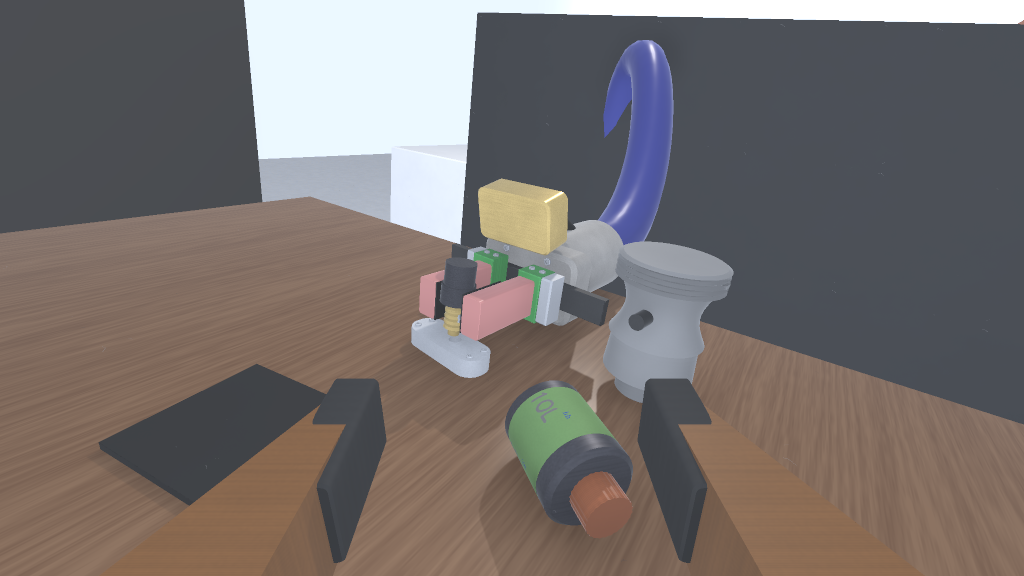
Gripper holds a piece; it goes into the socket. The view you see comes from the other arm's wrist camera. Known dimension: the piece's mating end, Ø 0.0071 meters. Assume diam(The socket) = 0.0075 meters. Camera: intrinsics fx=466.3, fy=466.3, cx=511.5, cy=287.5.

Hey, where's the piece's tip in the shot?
(453, 333)
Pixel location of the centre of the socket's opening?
(455, 339)
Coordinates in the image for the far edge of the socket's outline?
(455, 336)
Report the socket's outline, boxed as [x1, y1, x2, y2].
[448, 336, 461, 342]
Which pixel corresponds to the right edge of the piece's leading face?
(459, 334)
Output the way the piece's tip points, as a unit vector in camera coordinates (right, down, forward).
[-0.15, 0.93, 0.34]
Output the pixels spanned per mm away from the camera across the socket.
0.8
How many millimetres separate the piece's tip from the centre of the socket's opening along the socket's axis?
2.2 mm
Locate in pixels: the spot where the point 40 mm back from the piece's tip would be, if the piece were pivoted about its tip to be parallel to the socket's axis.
(457, 271)
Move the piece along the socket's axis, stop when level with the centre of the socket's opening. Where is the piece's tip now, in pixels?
(453, 336)
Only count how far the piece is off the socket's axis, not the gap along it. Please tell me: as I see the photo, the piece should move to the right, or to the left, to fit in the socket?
To the right
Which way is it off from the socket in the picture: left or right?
Left
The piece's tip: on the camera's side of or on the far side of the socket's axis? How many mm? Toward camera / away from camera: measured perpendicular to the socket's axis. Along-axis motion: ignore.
far side, 2.6 mm
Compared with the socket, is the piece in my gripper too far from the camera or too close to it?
It's too far from the camera.
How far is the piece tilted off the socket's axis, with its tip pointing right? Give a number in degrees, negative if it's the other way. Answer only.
-2
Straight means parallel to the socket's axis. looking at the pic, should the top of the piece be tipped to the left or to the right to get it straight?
left
